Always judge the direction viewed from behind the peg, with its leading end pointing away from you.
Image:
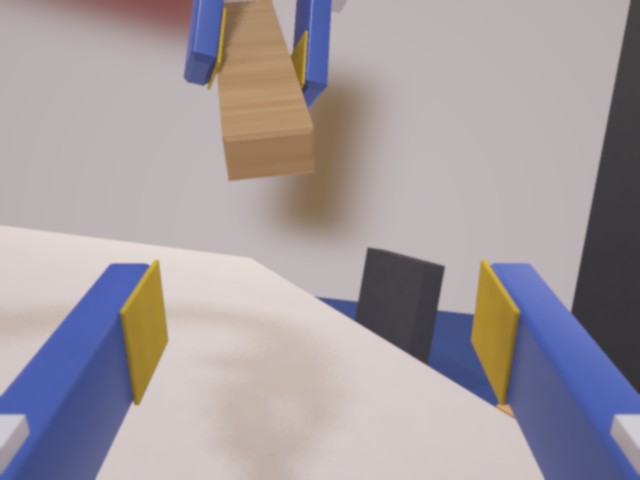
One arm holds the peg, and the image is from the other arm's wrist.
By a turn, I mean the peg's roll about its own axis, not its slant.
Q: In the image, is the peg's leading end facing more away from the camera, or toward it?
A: toward
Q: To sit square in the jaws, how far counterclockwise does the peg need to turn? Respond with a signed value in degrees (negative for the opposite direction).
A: +20
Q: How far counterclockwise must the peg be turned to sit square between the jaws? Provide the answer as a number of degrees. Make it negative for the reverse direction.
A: +20
